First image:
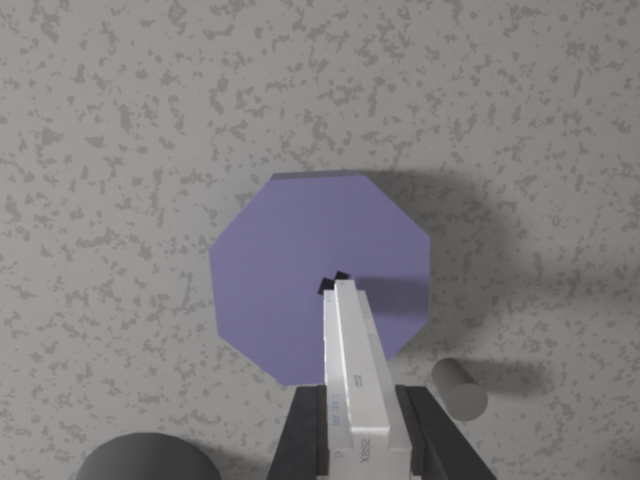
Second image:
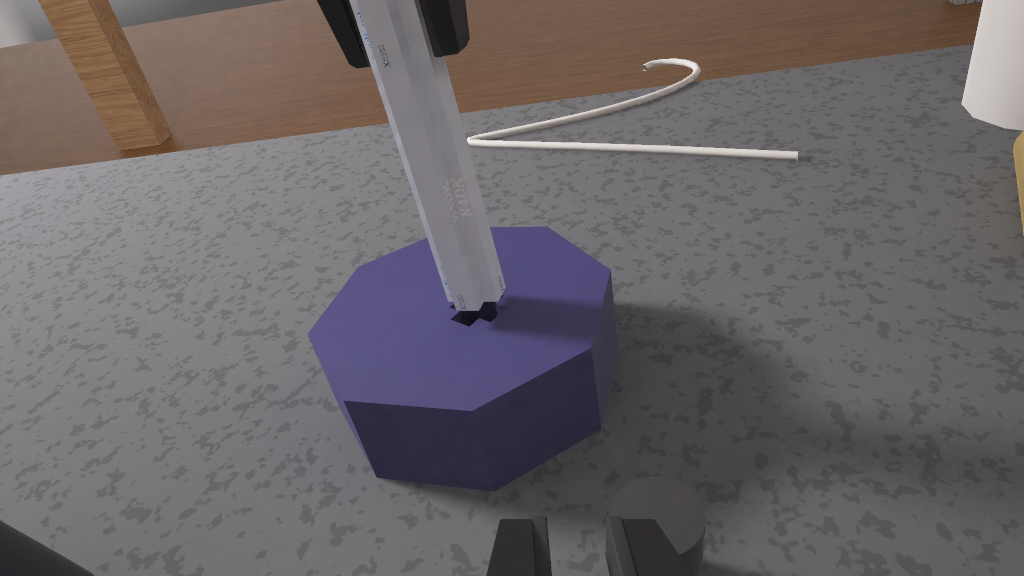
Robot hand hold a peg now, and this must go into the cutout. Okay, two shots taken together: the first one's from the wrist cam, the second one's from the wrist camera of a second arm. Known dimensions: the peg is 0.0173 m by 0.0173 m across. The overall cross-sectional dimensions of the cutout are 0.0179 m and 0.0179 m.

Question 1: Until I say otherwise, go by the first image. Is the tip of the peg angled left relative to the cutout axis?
no
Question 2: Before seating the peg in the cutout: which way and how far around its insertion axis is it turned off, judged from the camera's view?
counterclockwise 20°
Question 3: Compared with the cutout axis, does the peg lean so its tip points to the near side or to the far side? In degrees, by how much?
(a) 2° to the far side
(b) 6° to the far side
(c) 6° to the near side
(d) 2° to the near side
a
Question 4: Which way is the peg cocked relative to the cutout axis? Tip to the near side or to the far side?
far side
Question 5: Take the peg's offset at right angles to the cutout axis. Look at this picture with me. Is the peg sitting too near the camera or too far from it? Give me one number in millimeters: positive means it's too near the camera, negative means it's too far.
-1.6 mm
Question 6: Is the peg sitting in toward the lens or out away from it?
out
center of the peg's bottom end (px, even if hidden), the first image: (344, 298)
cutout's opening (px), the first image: (339, 291)
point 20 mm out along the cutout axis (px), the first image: (344, 309)
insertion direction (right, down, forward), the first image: [-0.06, -0.24, 0.97]
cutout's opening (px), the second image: (477, 307)
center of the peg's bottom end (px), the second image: (477, 295)
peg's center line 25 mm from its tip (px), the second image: (457, 227)
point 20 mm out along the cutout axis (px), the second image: (465, 256)
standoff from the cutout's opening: 5.9 mm
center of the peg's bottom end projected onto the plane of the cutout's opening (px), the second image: (480, 309)
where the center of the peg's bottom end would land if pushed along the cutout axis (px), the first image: (342, 293)
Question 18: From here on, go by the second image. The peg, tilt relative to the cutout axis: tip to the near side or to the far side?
near side
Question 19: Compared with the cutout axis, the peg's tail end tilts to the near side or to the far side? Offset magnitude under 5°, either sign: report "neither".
neither
